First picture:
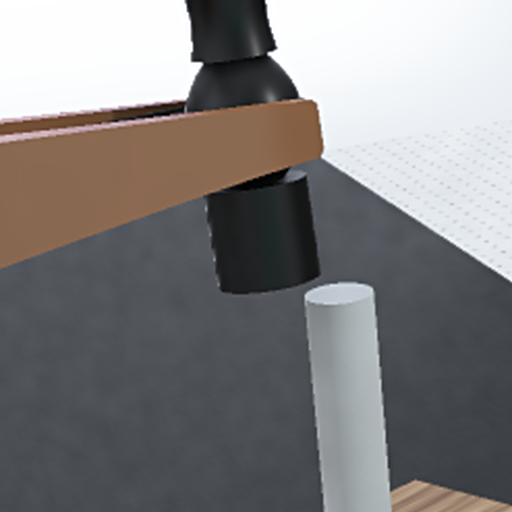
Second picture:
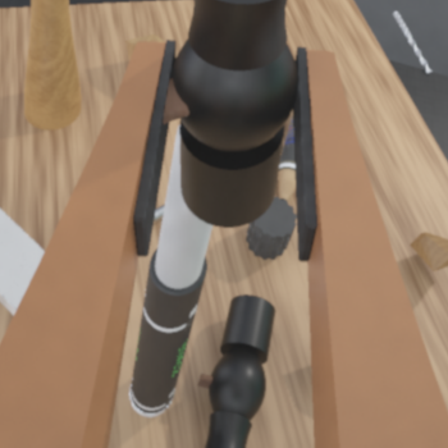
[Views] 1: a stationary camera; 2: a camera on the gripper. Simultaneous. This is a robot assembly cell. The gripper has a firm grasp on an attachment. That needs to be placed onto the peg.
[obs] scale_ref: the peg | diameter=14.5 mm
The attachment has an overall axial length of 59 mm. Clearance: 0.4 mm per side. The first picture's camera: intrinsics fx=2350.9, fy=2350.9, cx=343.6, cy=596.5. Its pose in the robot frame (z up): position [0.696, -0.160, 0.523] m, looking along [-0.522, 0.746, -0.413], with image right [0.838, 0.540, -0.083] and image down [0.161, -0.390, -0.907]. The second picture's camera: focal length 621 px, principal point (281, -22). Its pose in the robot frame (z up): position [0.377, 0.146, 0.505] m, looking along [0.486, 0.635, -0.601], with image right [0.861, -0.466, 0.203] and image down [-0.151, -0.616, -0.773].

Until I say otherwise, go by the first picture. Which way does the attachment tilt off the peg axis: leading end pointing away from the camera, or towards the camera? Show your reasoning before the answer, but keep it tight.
Leading end at (270, 281)
50 mm back along its center line: (230, 29)
If it were straight, that would be at (245, 31)
The difference has a component of 5.1 px away from the camera
At about 0.99 px/mm, that's 5.1 / 0.99 = 5.2 mm
Its top leans asin(5.2 / 50) = 6° that way, so its leading end points towards the camera
Final answer: towards
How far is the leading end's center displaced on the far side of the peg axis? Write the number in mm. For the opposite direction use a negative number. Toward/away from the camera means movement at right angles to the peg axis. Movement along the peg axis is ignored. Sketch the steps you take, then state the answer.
The first picture: leading end at (270, 281), peg at (338, 293)
The second picture: leading end at (228, 183), peg at (206, 135)
Let g be the gap along the axis, d the offset away from the first picture's camera, and s the offset to the right in the first picture
s ≈ -13.8 mm
In the first picture it looks 3.6 mm out along the axis: 0.96 g + 0.29 d = 3.6
In the second picture it looks 7.1 mm across the axis (right is positive): -0.93 d + 0.38 s = 7.1
Solving: g = 7.8 mm, d = -13.3 mm
Final answer: -13.3
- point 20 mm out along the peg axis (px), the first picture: (330, 199)
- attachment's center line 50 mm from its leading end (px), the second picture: (239, 13)
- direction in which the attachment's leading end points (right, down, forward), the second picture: [-0.09, 0.78, 0.62]
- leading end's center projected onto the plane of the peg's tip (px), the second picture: (223, 203)
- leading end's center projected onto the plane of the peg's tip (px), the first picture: (273, 319)
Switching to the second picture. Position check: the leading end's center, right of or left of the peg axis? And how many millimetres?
right, 7.8 mm
